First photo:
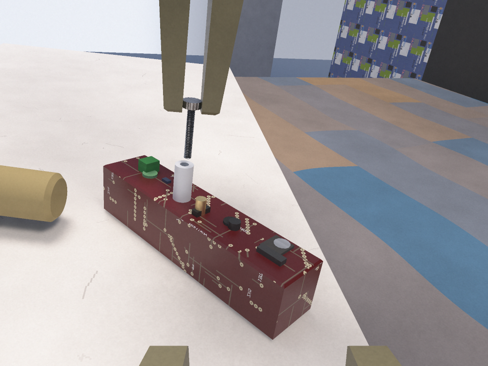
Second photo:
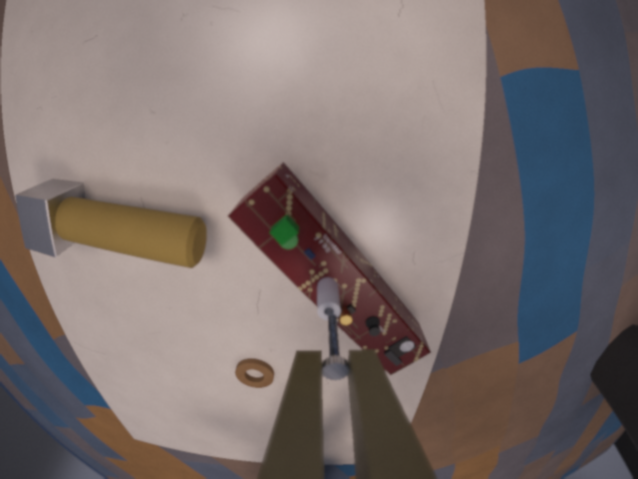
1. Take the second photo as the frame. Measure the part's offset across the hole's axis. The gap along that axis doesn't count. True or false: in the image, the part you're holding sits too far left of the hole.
False
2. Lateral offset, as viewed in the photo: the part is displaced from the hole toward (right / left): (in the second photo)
Right
